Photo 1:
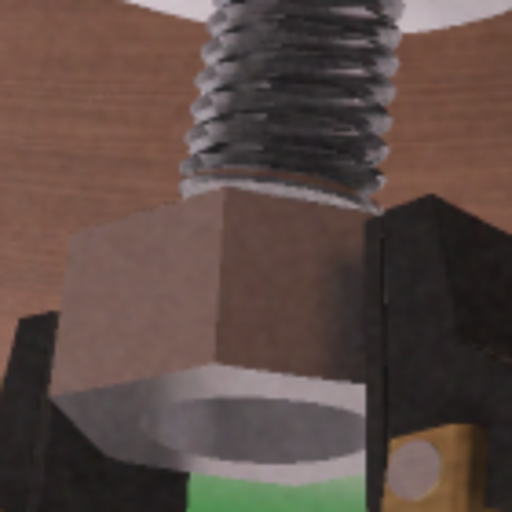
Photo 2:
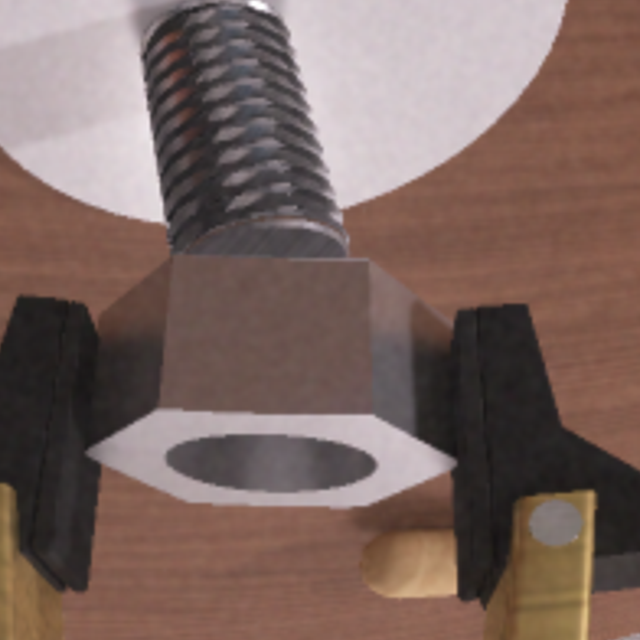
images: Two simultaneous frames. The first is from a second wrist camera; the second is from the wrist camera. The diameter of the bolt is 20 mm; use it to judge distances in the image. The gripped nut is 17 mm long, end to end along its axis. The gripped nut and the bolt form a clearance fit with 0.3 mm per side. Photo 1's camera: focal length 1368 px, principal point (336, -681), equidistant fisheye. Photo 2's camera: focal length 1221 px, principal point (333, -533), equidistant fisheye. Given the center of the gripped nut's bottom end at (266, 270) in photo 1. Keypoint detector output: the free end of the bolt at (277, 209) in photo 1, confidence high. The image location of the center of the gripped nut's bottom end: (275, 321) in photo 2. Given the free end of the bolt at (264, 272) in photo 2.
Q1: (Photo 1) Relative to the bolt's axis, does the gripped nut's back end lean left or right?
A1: right
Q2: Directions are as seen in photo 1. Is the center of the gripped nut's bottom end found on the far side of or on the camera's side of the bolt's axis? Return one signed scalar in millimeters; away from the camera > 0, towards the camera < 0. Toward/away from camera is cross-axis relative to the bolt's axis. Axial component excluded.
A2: -0.2
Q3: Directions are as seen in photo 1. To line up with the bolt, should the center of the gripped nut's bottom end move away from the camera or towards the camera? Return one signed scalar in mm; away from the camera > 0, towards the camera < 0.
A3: 0.2
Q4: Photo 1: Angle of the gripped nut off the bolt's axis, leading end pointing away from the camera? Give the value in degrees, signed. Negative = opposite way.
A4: 12.3
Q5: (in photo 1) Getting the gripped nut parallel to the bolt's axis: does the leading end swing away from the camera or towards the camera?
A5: towards
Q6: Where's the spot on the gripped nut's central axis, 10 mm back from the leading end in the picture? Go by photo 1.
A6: (262, 364)
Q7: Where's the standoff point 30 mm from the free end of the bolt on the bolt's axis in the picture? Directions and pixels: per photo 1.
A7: (230, 504)
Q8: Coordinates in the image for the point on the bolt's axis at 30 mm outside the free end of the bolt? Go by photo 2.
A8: (323, 512)
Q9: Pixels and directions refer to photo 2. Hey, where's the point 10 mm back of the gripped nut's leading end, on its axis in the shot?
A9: (272, 404)
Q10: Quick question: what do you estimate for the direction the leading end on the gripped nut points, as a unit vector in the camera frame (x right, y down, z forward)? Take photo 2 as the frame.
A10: [0.00, -0.43, 0.90]
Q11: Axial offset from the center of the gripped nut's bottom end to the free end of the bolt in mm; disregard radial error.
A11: 6.5 mm
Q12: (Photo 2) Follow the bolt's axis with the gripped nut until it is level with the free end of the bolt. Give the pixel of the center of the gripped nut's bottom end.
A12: (264, 273)
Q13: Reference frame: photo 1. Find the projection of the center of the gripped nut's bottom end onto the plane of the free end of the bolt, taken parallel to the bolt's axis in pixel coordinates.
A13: (275, 208)
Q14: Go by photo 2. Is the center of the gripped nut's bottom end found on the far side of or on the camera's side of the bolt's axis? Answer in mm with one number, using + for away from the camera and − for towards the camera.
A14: 0.3
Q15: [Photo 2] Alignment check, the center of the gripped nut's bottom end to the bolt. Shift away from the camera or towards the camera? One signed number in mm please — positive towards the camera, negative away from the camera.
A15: 0.3
